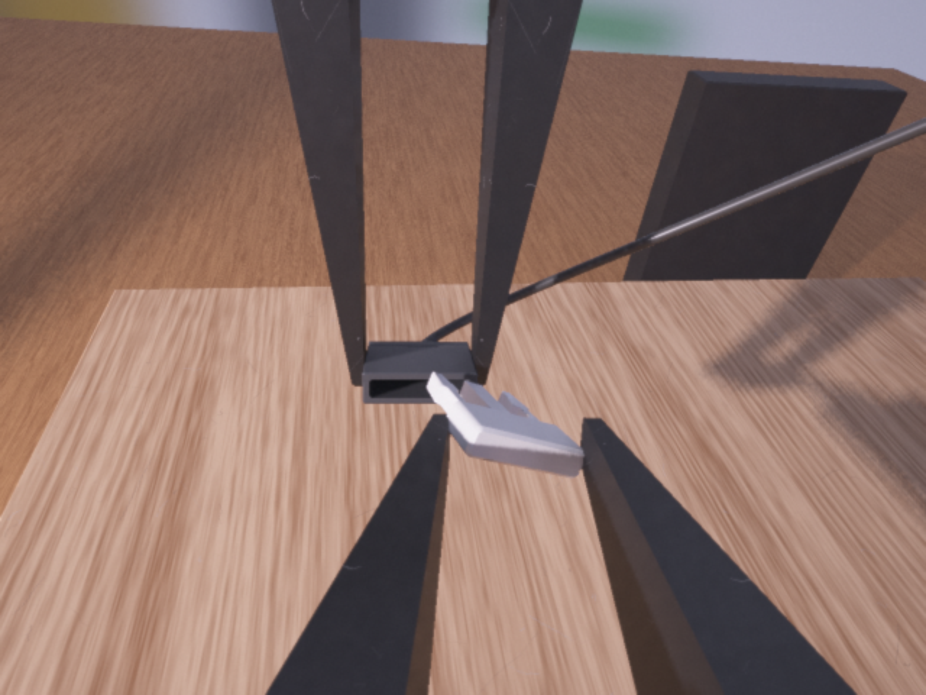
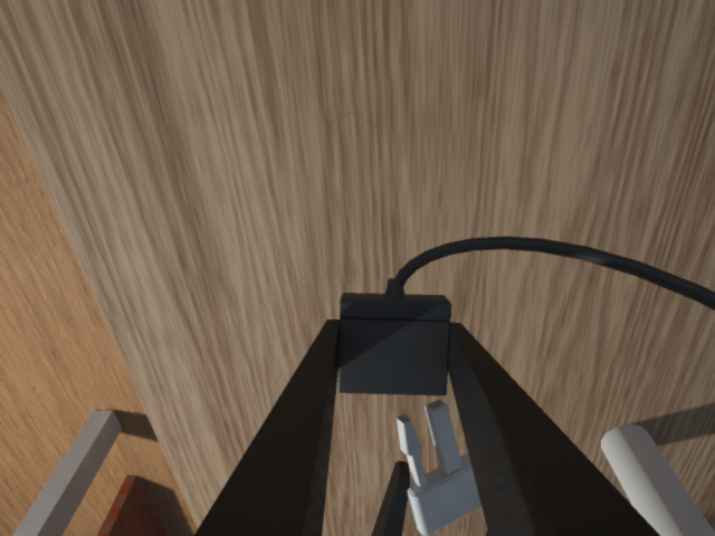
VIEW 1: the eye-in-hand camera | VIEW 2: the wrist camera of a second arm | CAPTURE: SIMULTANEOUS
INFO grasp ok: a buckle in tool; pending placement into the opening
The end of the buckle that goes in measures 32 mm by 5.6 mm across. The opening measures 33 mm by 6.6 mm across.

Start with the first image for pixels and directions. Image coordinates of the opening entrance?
(420, 388)
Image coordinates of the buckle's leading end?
(469, 390)
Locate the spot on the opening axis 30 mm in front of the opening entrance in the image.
(422, 431)
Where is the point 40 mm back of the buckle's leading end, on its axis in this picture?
(526, 450)
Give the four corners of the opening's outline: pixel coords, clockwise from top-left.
(368, 379), (471, 379), (470, 398), (369, 398)
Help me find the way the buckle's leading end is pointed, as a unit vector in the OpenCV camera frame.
[-0.36, -0.32, 0.88]
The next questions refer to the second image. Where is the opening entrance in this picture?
(391, 388)
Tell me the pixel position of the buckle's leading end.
(435, 404)
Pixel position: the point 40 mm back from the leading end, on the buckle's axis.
(459, 503)
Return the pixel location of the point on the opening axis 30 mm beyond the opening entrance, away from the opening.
(388, 465)
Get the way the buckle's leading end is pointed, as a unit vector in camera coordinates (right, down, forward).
[-0.25, -0.95, -0.16]
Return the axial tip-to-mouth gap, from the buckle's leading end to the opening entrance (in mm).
5 mm
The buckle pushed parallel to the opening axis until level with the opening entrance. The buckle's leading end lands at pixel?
(436, 391)
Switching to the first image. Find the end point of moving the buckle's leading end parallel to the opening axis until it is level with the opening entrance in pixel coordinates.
(468, 384)
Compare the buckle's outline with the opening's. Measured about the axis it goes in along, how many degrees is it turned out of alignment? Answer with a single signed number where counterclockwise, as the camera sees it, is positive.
-21 degrees
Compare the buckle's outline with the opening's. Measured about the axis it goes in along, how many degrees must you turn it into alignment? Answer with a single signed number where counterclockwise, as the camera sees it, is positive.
+21 degrees
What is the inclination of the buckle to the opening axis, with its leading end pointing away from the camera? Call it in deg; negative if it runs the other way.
-3
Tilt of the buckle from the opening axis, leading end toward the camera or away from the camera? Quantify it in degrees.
Toward, 3°
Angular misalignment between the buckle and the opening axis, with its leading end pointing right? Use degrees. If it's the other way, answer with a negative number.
-16
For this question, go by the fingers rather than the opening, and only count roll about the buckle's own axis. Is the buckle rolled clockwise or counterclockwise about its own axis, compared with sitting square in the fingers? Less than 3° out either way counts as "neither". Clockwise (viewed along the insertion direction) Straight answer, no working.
Clockwise
